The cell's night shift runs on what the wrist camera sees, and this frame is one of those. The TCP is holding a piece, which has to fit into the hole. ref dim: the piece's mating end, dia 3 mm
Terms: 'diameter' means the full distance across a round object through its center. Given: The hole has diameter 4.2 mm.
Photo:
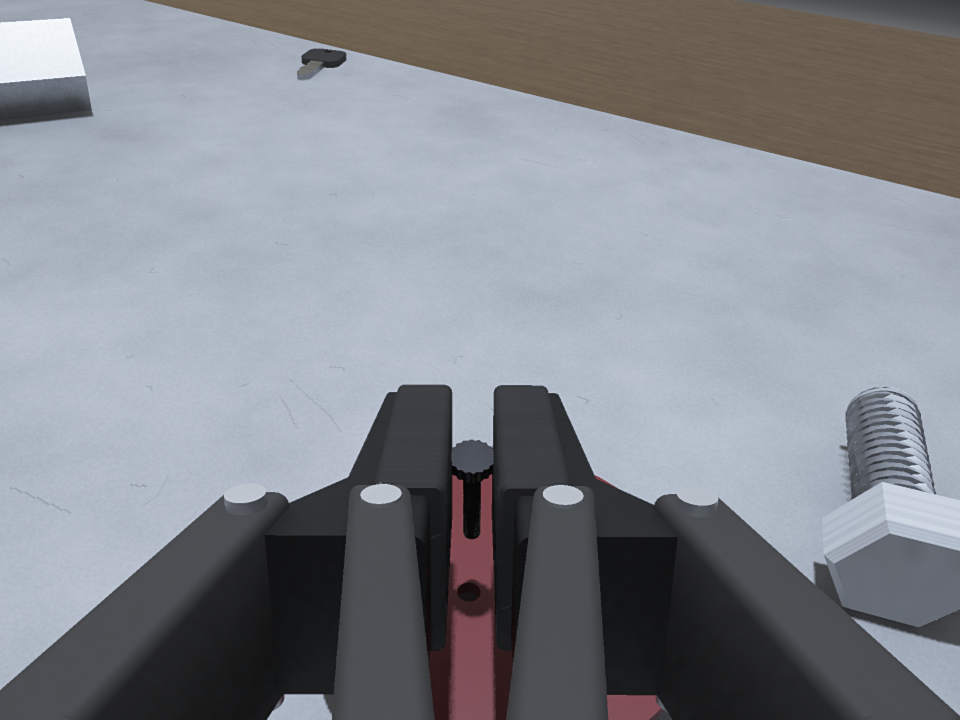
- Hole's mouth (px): [468, 591]
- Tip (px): [471, 532]
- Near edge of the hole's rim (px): [468, 601]
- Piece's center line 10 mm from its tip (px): [472, 494]
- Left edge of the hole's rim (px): [457, 591]
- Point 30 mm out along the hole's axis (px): [477, 469]
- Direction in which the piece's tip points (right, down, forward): [-0.02, 0.76, 0.65]
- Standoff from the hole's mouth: 12.7 mm
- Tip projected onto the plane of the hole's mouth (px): [468, 580]

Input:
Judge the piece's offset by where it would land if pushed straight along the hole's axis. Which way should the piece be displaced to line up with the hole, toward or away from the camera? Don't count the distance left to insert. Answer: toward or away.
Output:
toward

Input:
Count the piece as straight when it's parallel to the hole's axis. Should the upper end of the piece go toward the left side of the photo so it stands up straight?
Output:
No

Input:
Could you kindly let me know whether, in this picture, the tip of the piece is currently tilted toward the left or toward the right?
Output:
The tip is tilted toward the right.

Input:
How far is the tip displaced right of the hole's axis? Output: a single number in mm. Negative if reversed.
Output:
-0.2

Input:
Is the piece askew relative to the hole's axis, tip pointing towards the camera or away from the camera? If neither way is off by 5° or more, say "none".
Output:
none

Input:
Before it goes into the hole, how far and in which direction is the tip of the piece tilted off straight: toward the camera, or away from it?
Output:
4° away from the camera
